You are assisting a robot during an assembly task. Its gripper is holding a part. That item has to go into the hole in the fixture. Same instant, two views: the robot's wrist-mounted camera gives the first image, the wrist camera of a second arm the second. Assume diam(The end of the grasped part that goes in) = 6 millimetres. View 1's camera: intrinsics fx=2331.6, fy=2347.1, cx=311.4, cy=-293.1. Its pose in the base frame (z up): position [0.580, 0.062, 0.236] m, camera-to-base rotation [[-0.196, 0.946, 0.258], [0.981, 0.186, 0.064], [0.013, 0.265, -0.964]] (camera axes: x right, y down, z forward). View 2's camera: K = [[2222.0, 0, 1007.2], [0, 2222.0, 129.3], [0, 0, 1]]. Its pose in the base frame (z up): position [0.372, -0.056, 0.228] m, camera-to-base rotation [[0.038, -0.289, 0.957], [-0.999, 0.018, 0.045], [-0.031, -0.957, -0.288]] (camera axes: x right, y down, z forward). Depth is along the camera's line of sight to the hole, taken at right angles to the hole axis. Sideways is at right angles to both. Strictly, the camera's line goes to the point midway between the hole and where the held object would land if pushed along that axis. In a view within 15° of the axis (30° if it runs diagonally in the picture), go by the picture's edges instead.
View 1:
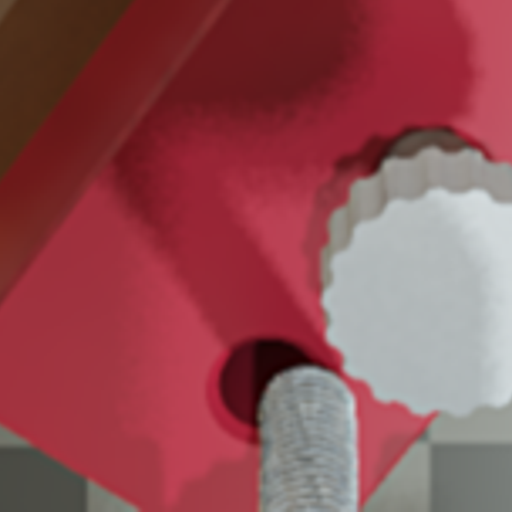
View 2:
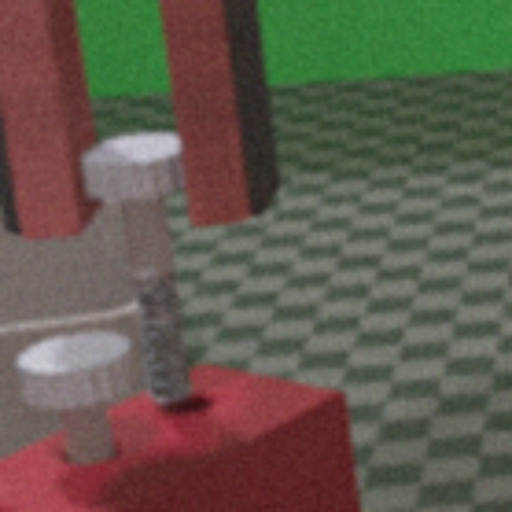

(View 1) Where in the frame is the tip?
(307, 406)
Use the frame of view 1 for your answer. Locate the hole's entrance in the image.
(269, 391)
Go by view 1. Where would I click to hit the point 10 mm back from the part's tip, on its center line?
(308, 499)
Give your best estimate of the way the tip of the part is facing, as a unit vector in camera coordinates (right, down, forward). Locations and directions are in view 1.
[-0.01, -0.27, 0.96]
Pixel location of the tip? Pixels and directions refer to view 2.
(171, 394)
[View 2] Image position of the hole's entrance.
(190, 402)
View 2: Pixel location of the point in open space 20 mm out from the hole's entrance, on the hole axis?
(170, 271)
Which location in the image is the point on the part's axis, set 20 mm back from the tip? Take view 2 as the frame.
(151, 262)
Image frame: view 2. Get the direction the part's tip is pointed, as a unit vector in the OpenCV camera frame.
[0.03, 0.96, 0.29]
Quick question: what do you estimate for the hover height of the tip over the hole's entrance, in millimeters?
1 mm
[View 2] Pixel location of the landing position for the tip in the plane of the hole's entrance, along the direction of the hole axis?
(172, 403)
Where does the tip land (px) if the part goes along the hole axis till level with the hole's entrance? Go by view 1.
(307, 393)
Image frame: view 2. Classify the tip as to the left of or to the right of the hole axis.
Left
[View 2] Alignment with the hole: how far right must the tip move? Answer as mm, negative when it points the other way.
+2
